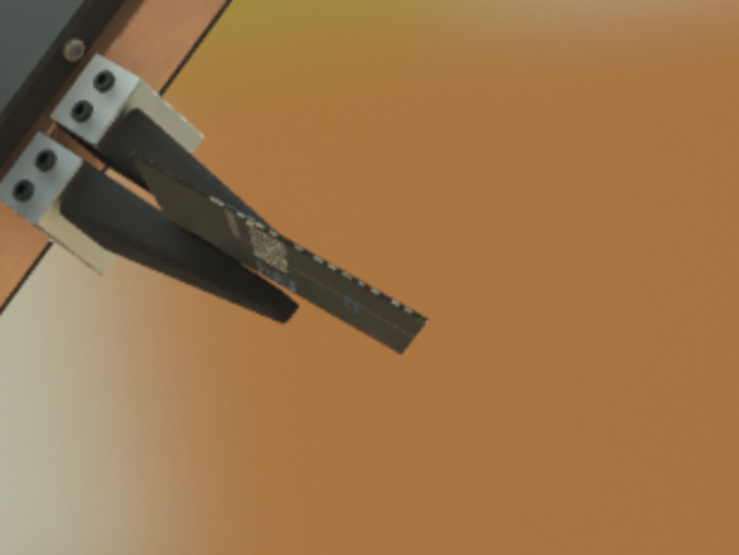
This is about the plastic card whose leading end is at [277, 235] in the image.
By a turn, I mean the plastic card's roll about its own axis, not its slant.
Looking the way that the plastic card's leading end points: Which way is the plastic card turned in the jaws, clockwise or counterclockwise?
Clockwise
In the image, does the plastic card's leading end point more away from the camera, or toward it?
Toward
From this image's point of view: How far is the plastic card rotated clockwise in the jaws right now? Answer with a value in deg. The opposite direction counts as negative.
-6
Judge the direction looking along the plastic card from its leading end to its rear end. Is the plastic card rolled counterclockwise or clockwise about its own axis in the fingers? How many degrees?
6 deg counterclockwise
